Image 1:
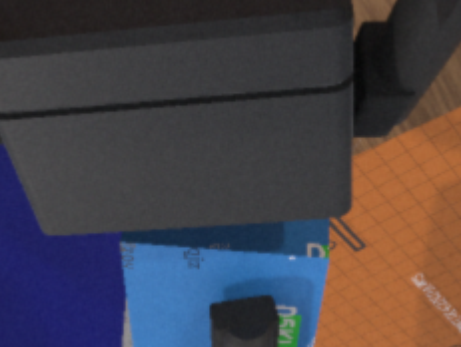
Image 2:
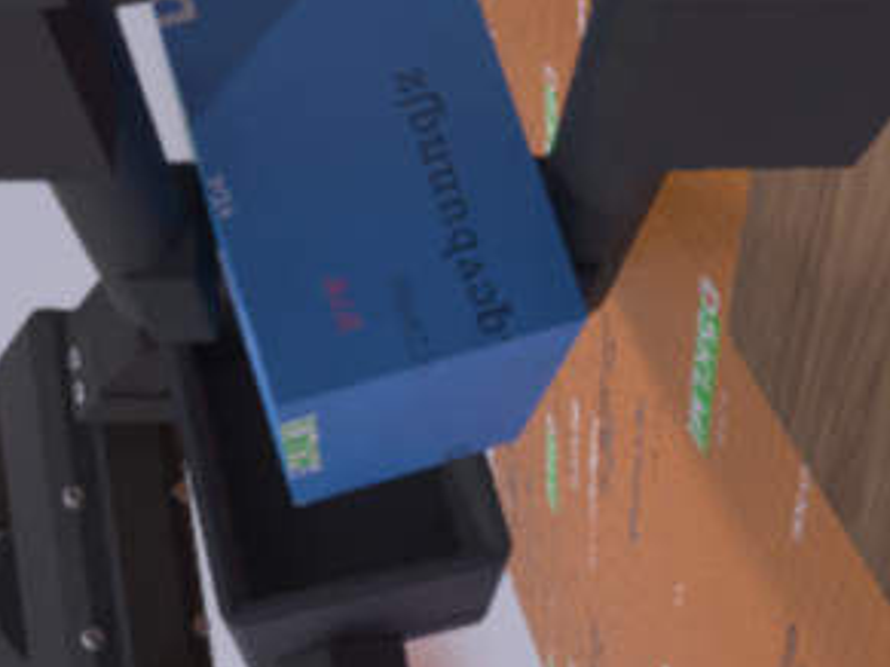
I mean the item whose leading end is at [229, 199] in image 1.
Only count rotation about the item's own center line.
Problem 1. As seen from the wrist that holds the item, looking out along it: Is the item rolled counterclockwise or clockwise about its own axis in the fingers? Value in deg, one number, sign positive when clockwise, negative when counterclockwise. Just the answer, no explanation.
-16
